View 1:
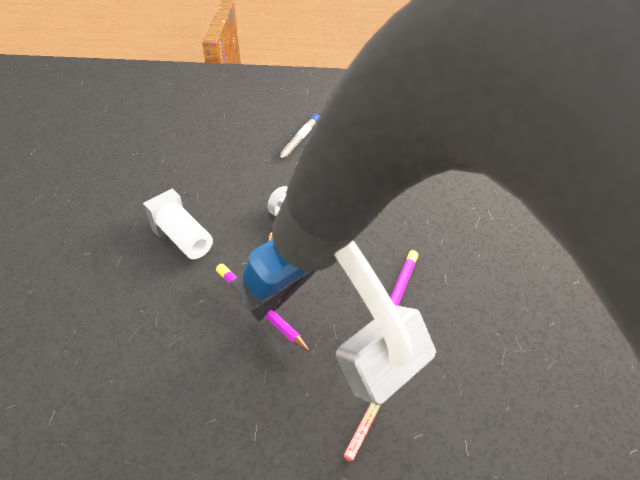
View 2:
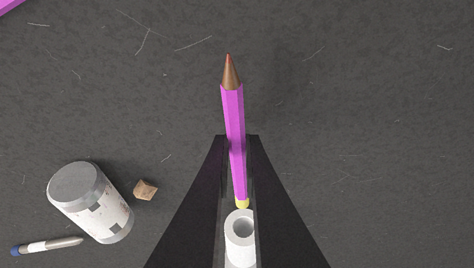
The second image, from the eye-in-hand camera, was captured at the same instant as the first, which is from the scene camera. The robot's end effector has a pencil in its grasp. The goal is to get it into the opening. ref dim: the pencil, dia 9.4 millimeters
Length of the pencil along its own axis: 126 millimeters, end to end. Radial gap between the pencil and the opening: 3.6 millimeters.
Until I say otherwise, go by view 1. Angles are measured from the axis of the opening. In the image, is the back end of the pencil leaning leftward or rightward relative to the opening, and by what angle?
Rightward, 2°

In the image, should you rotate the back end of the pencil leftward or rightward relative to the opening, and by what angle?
Leftward, 2°

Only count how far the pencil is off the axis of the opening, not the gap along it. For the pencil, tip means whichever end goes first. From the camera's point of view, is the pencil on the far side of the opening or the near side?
The far side

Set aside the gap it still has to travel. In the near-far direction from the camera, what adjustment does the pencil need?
Move it nearer the camera.
